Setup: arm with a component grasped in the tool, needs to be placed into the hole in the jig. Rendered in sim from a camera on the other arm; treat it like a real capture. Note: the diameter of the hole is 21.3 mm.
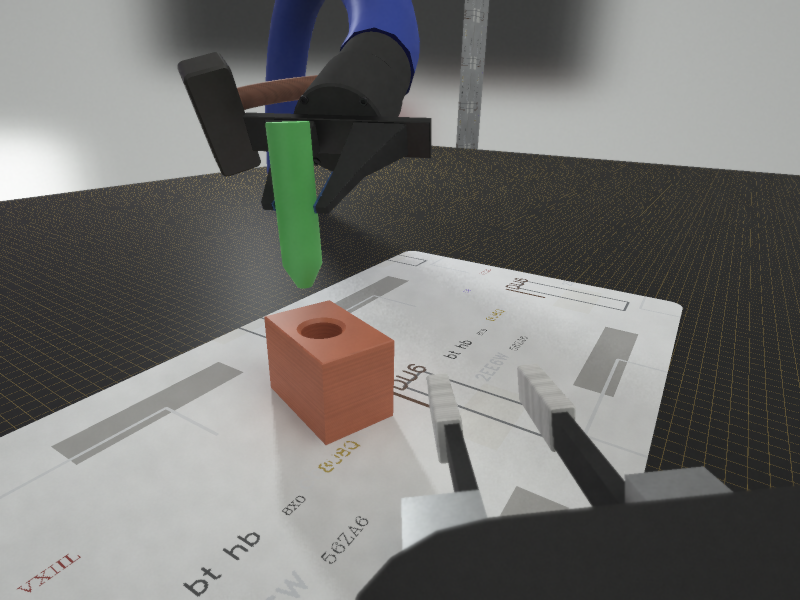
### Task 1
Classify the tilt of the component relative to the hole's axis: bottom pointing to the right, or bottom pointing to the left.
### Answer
Right
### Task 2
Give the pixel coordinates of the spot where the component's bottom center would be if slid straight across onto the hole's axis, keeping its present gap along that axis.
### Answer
(319, 287)
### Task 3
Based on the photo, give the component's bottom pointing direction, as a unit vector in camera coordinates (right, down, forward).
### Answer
[0.03, 0.93, 0.37]
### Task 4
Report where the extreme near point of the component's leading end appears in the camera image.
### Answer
(304, 288)
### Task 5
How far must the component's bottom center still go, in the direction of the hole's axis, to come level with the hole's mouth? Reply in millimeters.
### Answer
22.3 mm
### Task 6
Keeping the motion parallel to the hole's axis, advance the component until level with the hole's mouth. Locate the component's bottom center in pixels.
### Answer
(307, 325)
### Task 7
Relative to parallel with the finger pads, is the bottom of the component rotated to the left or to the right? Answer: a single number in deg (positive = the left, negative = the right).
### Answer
-2.9
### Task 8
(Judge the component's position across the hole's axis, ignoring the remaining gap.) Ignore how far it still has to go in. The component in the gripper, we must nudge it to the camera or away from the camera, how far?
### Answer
To the camera, 3.3 mm.
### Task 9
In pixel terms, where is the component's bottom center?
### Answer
(304, 285)
